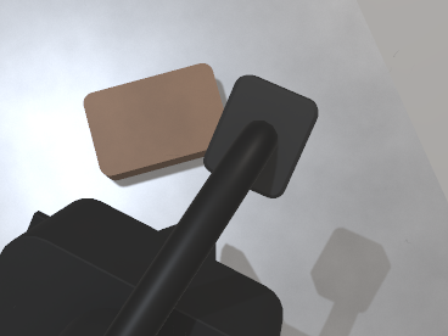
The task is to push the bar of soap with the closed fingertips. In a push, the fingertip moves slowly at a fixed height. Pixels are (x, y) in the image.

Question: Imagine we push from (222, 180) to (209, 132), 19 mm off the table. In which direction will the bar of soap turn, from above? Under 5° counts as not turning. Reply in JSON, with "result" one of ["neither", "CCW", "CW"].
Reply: {"result": "CCW"}
